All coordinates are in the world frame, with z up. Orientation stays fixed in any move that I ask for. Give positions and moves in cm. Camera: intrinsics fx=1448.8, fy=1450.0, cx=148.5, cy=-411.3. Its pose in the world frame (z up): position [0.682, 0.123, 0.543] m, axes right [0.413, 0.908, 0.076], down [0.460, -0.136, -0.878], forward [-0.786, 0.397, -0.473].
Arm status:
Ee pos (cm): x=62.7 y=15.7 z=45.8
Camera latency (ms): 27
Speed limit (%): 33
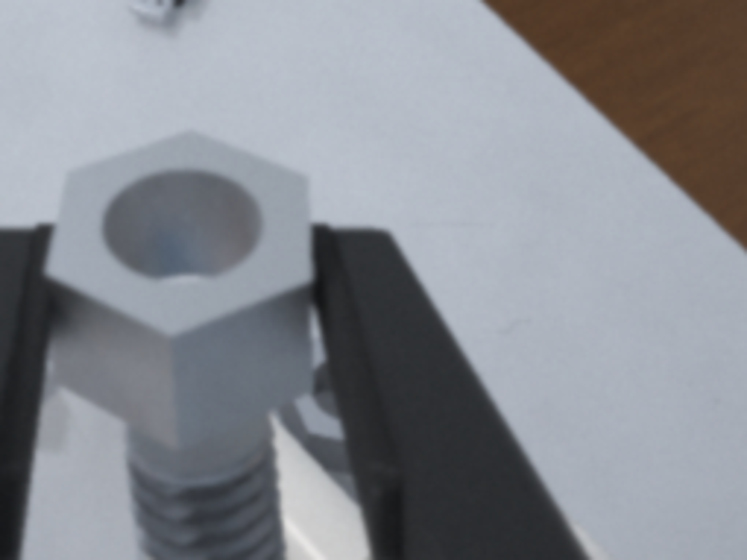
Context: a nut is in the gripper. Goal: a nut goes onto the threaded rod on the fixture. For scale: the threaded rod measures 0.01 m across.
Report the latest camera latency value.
27 ms
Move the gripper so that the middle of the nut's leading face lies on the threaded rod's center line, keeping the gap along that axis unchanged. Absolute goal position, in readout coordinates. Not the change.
x=62.7 y=15.7 z=45.8
